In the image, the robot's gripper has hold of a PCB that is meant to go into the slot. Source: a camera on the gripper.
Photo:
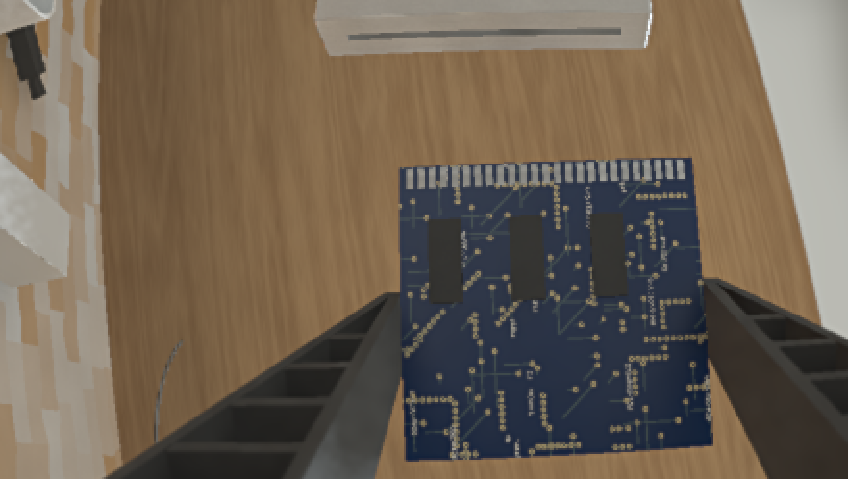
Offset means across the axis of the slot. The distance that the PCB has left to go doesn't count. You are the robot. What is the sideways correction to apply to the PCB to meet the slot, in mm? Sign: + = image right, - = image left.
-12 mm

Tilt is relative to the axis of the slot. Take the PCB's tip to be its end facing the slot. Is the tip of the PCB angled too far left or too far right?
Too far left

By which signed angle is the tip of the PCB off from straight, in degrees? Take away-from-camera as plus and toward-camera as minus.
-8.5°

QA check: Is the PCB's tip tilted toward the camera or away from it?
The tip is tilted 8.5° toward the camera.
